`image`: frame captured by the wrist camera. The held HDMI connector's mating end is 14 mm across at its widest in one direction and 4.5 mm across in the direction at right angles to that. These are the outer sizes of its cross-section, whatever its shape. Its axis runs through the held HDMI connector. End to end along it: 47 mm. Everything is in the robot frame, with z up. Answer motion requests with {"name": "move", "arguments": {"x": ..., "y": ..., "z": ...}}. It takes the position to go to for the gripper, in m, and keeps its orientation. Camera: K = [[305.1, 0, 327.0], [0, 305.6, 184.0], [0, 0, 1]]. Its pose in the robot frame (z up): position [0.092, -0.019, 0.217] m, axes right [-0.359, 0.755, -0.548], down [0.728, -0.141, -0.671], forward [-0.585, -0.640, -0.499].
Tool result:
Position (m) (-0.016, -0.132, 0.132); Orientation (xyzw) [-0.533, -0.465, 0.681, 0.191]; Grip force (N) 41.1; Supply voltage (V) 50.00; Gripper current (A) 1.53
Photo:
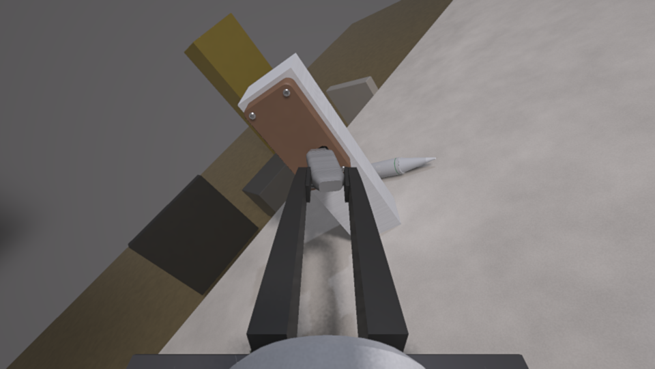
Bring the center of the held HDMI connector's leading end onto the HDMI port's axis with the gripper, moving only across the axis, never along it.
{"name": "move", "arguments": {"x": -0.016, "y": -0.132, "z": 0.131}}
